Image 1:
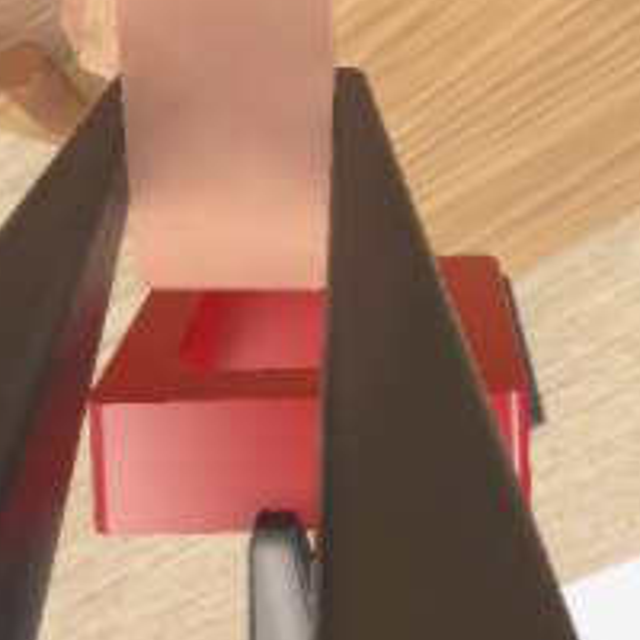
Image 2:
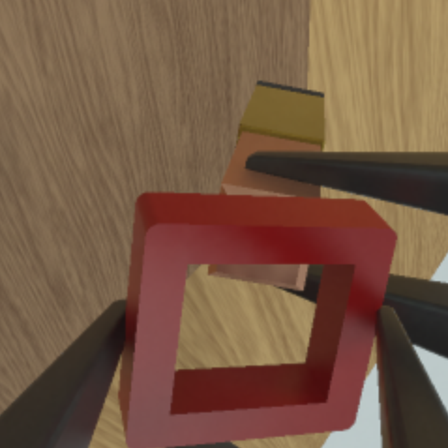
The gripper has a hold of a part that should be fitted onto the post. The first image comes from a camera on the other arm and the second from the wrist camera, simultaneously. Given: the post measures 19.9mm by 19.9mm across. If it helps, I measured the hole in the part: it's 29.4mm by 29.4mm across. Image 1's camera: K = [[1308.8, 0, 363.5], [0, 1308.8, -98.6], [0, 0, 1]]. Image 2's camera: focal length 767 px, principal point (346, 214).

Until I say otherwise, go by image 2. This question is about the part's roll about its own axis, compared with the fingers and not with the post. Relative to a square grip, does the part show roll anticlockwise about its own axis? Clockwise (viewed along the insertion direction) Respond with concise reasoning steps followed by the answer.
Across its leading end, its midline runs from (126, 303) to (349, 298)
Square in the fingers, that would run from (126, 320) to (351, 283)
So it's rolled about 9° clockwise
Answer: No
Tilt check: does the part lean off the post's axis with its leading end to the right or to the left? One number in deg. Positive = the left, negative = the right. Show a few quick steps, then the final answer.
Leading end at (244, 301)
10 mm back along its center line: (258, 329)
If it were straight, that would be at (239, 325)
The difference has a component of 19.1 px to the right
At about 5.68 px/mm, that's 19.1 / 5.68 = 3.4 mm
Its tail end leans asin(3.4 / 10) = 20° that way, so its leading end points to the left
Answer: 20
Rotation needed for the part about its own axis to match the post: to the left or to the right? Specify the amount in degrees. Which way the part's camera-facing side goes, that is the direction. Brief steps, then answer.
Across its leading end, its midline runs from (126, 303) to (349, 298)
Matched to the post, that would run from (126, 301) to (349, 301)
So it's rolled about 1° to the left
Answer: Right, 1 deg
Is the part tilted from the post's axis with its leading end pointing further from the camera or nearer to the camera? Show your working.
Leading end at (244, 301)
10 mm back along its center line: (258, 329)
If it were straight, that would be at (239, 325)
The difference has a component of 1.7 px further from the camera
At about 5.06 px/mm, that's 1.7 / 5.06 = 0.3 mm
Its tail end leans asin(0.3 / 10) = 2° that way, so its leading end points nearer to the camera
Answer: Nearer
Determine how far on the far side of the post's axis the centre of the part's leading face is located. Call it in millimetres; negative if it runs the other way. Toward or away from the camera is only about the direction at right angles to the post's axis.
8.1
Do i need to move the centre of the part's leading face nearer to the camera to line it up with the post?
Yes
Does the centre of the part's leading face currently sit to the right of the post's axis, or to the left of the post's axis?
Left
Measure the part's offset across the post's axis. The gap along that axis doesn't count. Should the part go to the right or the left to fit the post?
It should go to the right.
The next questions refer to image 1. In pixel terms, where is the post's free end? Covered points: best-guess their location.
(243, 241)
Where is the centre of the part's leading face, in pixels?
(319, 316)
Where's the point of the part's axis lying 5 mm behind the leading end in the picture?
(321, 360)
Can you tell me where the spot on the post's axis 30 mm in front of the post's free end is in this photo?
(252, 454)
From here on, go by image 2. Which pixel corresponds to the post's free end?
(262, 241)
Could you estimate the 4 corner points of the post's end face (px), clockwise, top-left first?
(227, 196), (310, 210), (296, 285), (215, 272)
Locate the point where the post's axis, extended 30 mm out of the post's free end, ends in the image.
(250, 308)
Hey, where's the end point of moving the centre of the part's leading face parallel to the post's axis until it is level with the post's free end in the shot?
(249, 276)
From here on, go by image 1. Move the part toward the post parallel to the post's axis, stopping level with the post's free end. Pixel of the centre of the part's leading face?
(317, 233)
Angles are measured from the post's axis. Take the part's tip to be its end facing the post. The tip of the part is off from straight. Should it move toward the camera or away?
toward
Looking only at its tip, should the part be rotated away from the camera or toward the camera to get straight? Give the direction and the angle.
Toward the camera, 20°
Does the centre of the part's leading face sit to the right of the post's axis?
Yes
